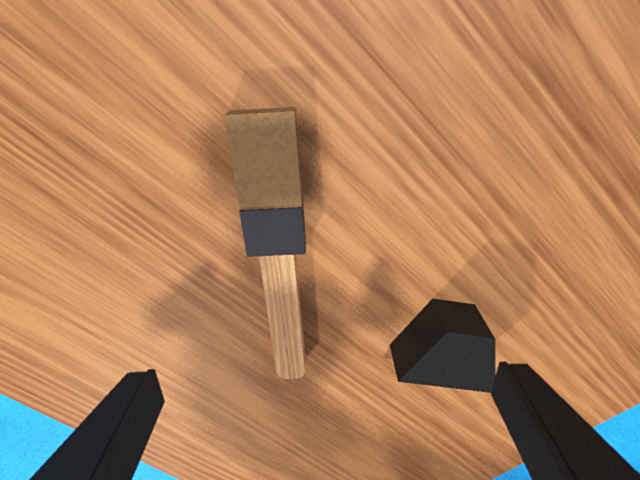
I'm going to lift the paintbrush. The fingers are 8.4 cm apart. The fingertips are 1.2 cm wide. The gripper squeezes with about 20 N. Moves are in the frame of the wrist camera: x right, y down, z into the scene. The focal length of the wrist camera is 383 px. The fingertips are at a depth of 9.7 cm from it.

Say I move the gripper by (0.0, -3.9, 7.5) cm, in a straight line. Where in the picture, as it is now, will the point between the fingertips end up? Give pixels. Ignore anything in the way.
(323, 231)

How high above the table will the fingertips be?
3.2 cm

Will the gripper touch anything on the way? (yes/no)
no
